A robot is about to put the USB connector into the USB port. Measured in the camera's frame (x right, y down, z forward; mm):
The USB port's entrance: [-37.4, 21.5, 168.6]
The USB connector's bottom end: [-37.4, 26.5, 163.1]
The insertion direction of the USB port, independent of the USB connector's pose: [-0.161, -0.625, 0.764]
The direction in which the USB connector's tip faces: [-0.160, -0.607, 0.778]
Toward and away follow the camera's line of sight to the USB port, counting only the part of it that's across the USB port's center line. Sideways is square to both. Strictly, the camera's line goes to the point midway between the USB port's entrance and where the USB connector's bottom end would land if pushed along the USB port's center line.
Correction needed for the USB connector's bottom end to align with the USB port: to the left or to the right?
right

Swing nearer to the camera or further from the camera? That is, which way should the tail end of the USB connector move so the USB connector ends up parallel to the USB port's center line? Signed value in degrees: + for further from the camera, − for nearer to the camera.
1

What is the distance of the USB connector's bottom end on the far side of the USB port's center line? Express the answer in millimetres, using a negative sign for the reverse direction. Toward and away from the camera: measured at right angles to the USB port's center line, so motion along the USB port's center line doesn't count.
1
